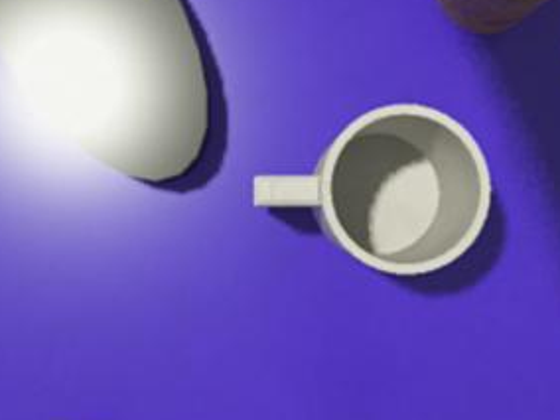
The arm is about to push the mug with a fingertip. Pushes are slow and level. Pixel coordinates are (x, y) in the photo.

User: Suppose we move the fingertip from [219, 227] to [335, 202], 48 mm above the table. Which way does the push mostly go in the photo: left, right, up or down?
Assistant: right

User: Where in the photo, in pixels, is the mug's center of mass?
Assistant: [374, 191]

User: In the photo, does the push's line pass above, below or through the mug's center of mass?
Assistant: Through it

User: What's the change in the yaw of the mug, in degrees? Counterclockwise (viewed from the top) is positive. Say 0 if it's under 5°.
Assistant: 0
